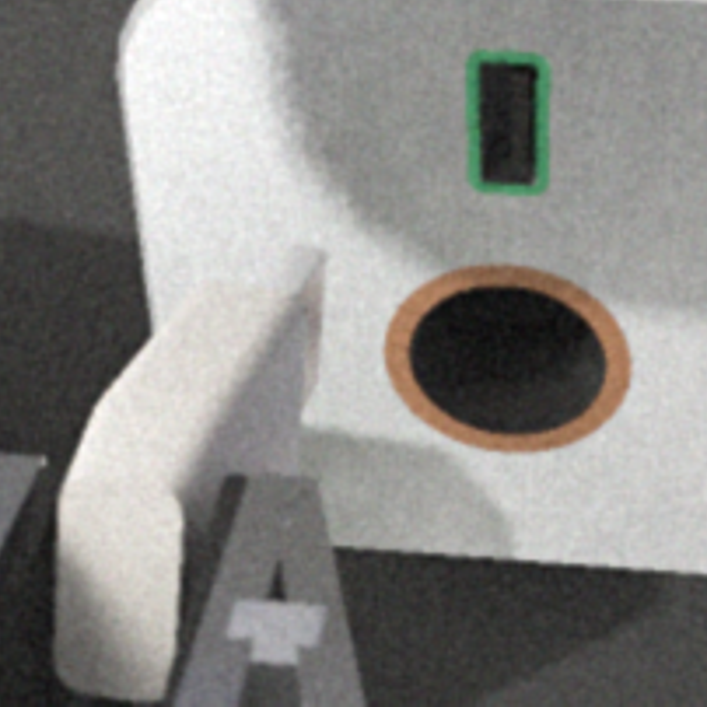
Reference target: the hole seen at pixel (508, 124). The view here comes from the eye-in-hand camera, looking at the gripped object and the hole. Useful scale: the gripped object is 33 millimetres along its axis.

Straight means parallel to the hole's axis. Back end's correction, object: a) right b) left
a
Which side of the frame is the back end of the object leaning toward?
Left
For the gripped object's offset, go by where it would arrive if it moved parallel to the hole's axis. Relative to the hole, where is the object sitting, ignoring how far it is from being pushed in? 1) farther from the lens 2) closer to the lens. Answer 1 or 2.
1
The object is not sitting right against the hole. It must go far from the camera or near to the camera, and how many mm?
Near to the camera, by 14.9 mm.
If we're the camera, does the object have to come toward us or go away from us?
toward us
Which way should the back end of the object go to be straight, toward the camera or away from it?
Away from the camera, by 14°.
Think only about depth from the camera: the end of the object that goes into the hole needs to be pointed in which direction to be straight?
Toward the camera
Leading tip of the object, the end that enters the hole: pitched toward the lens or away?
Away
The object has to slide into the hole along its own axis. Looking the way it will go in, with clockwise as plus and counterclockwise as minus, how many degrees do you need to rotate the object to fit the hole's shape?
-3°
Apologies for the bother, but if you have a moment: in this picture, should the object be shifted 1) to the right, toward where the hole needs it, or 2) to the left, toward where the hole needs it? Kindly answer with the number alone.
1
